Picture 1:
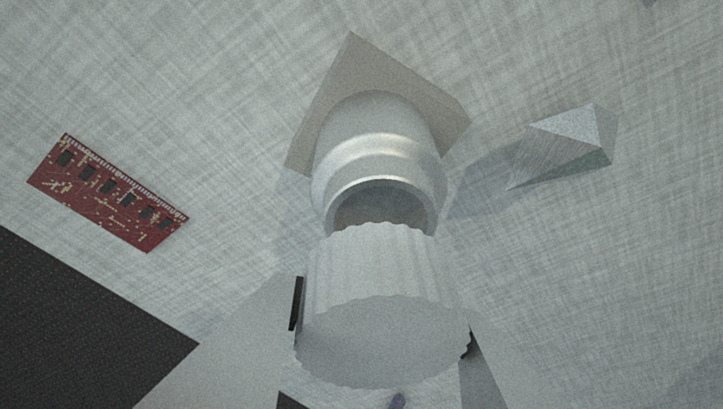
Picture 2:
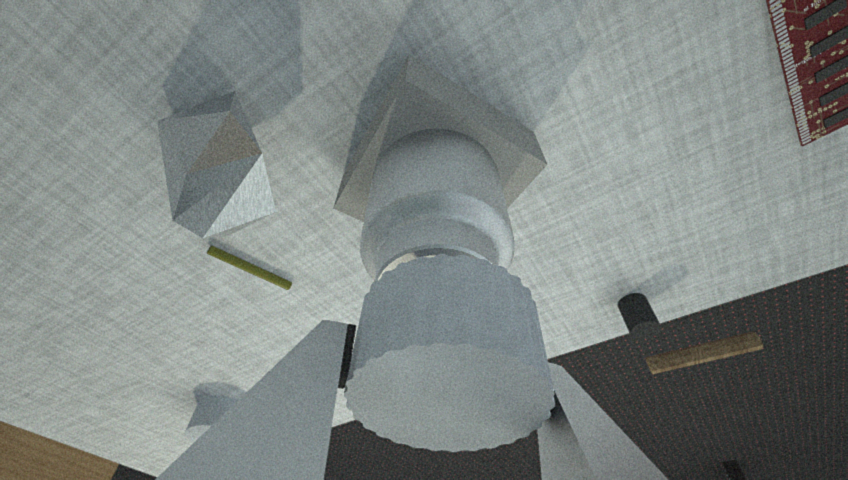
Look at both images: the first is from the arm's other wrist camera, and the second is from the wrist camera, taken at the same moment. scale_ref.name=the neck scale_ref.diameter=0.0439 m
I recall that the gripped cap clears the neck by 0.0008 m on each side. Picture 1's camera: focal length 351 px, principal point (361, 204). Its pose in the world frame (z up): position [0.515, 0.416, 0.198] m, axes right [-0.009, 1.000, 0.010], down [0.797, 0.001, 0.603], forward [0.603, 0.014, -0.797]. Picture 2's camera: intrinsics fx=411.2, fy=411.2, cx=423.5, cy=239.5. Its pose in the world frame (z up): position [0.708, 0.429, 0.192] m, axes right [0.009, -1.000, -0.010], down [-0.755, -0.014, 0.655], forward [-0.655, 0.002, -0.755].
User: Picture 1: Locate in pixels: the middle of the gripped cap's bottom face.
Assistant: (375, 276)
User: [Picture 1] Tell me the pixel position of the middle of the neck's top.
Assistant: (380, 225)
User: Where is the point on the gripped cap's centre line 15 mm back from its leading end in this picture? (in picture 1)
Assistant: (378, 312)
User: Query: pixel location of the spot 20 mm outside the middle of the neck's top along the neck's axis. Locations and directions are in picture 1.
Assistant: (384, 264)
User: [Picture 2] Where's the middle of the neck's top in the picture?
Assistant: (437, 293)
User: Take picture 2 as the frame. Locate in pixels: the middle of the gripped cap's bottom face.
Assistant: (448, 318)
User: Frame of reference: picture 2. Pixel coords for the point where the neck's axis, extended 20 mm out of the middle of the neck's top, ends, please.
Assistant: (438, 342)
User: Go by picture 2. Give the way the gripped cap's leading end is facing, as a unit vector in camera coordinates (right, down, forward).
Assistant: [0.05, -0.64, 0.77]
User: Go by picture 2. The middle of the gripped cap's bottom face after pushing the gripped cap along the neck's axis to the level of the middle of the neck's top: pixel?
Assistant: (446, 275)
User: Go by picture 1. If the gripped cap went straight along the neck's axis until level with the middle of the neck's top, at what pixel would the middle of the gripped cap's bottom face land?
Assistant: (373, 242)
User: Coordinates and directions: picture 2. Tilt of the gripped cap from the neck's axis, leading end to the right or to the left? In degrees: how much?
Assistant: Right, 2.2°
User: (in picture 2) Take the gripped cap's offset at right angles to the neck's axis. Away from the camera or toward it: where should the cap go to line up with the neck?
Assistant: Away from it
